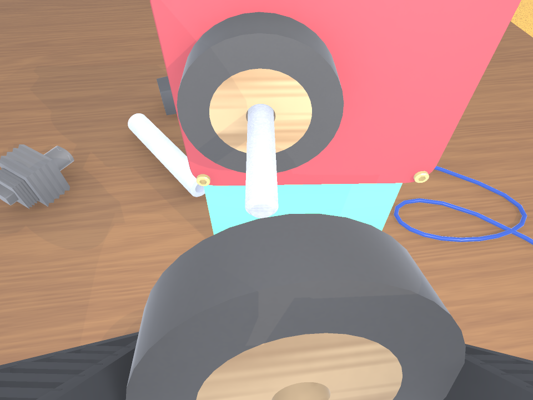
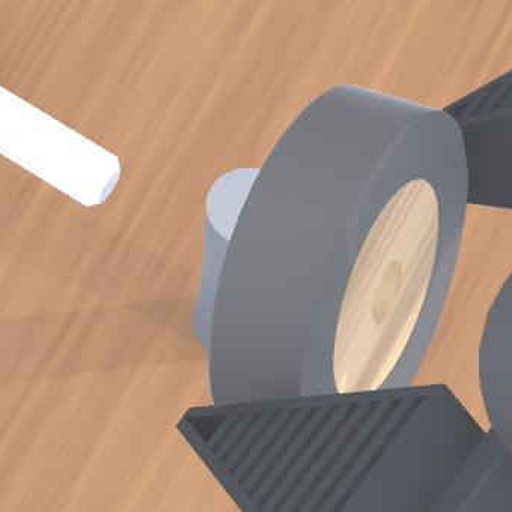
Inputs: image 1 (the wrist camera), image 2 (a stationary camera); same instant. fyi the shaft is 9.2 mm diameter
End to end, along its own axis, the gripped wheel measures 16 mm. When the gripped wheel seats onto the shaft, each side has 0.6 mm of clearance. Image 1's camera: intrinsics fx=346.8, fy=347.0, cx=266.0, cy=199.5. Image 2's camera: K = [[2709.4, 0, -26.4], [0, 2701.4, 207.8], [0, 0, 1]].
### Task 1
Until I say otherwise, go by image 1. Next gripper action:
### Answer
Tilt the gripped wheel's tail end 6.0° to the left and 16.3° away from the viewer, pivoting on its leading end. Shift the gripped wheel 5.0 mm to the left and 1.3 mm away from the viewer. Then guide it straight on.
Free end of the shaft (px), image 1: (261, 211)
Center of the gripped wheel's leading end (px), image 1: (286, 323)
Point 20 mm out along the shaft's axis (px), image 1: (262, 277)
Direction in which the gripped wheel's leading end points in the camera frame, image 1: [-0.11, -0.54, 0.83]
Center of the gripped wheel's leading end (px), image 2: (295, 261)
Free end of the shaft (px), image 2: (109, 186)
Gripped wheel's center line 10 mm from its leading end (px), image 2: (353, 280)
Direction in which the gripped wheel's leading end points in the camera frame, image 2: [-0.84, -0.29, 0.46]
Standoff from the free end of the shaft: 31.3 mm
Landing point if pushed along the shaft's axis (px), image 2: (127, 159)
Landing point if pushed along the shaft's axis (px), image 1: (280, 207)
